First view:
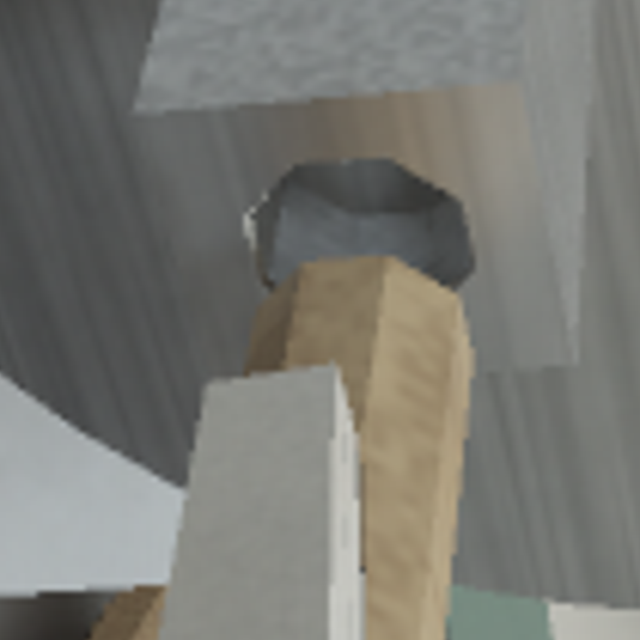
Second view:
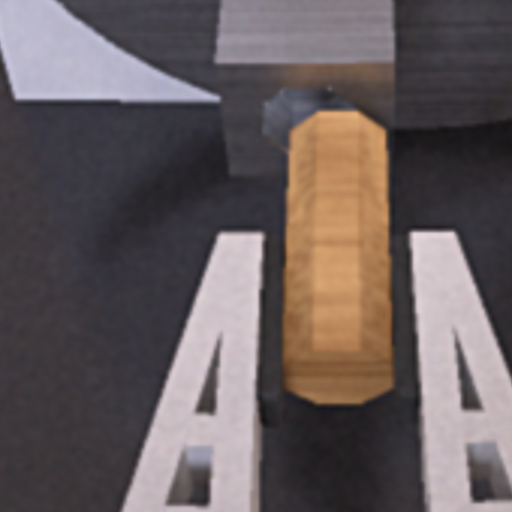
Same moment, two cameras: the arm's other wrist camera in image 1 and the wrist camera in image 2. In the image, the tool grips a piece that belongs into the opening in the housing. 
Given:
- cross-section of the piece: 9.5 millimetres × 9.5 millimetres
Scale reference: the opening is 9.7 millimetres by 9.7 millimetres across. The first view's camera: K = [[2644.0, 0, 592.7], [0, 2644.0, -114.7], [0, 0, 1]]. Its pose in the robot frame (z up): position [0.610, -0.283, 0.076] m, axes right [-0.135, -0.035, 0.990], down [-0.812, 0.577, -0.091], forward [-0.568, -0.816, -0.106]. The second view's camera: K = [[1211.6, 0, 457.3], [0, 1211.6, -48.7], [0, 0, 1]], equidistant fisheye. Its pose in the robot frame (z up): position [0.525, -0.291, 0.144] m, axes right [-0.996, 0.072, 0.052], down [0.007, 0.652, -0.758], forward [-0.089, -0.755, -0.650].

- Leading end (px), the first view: x=364, y=334
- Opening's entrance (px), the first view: x=360, y=243
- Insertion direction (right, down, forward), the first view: [0.03, -0.58, 0.82]
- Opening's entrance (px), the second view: x=308, y=122
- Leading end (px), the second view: x=338, y=143
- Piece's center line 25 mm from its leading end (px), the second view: x=338, y=358
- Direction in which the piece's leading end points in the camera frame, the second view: [-0.06, -0.65, 0.76]
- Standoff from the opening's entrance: 3 mm
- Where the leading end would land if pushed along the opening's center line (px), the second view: x=338, y=122
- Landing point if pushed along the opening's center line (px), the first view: x=371, y=292
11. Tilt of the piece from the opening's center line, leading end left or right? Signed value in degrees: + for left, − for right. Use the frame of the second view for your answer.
-0.6
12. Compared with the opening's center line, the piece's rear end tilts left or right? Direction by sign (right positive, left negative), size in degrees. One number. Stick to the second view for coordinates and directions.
-0.6
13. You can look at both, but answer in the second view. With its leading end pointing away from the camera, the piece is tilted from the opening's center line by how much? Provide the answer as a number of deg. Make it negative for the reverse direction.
0.0
